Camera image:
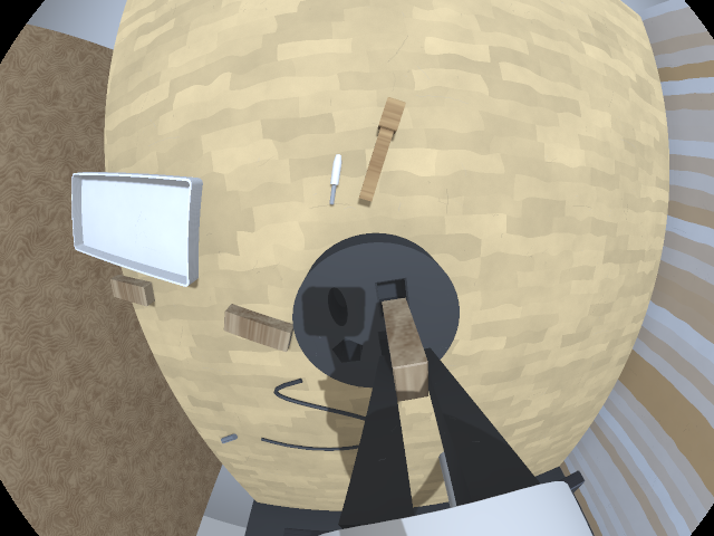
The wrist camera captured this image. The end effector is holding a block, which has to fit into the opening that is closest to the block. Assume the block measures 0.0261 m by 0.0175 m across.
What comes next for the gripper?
It's lined up and straight, so push it straight in.
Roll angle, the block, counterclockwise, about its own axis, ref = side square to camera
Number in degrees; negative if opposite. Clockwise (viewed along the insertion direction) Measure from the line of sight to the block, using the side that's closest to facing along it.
-6
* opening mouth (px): [393, 299]
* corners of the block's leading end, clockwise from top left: [382, 301], [404, 298], [407, 326], [387, 329]
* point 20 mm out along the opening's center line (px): [396, 310]
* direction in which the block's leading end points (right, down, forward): [-0.01, -0.33, 0.94]
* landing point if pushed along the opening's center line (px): [392, 300]
